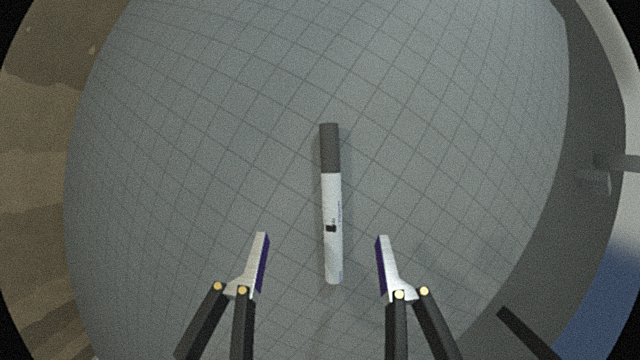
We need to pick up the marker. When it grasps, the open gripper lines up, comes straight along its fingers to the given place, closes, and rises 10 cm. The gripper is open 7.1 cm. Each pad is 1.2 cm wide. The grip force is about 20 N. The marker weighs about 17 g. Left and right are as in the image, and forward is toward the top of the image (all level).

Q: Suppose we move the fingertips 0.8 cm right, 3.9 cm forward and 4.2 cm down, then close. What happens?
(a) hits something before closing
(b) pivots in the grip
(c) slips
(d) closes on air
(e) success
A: e
